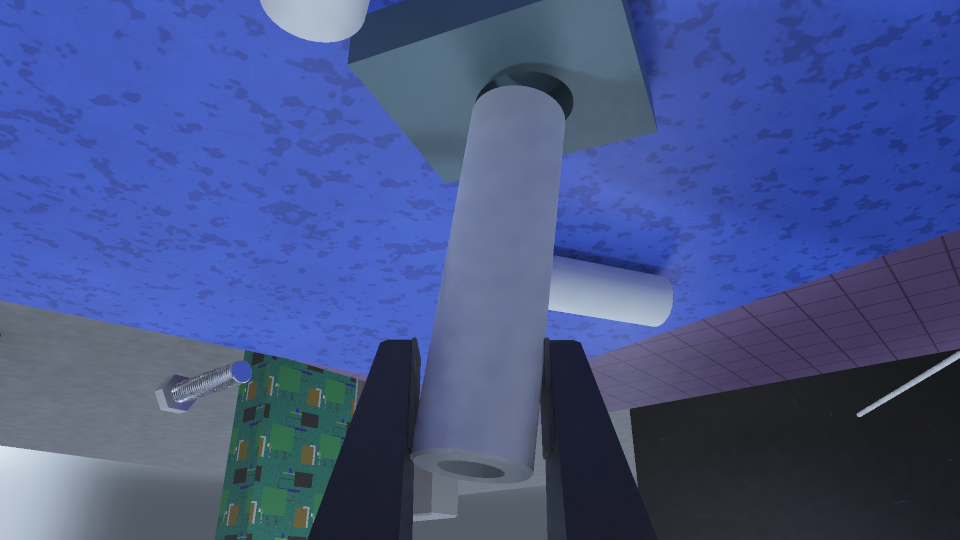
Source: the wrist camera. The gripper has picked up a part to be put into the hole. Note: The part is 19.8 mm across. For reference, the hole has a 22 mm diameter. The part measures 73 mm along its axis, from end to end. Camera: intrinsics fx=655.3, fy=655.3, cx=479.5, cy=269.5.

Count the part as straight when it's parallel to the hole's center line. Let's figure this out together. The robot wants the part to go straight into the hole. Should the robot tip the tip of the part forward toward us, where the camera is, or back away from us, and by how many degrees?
Forward toward us, 3 degrees.
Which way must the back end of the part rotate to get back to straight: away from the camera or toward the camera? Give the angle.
Away from the camera, 3°
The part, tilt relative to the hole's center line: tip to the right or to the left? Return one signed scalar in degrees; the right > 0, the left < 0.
8
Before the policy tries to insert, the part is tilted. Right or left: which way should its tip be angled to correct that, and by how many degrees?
Left, 8 degrees
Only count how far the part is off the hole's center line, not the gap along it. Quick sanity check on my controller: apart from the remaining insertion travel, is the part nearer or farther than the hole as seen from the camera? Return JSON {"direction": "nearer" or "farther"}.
{"direction": "nearer"}
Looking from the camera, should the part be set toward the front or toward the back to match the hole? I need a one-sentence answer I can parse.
It should be set toward the back.
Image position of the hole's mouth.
(524, 106)
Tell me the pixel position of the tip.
(518, 119)
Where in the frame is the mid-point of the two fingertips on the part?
(480, 348)
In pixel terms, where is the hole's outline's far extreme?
(525, 136)
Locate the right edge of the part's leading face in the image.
(565, 121)
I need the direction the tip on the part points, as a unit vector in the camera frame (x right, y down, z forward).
[0.13, -0.87, 0.48]
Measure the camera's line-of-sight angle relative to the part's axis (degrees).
48 degrees
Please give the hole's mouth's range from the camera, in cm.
15.1 cm
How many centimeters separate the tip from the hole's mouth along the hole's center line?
0.75 cm
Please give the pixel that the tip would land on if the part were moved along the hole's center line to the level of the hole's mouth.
(517, 91)
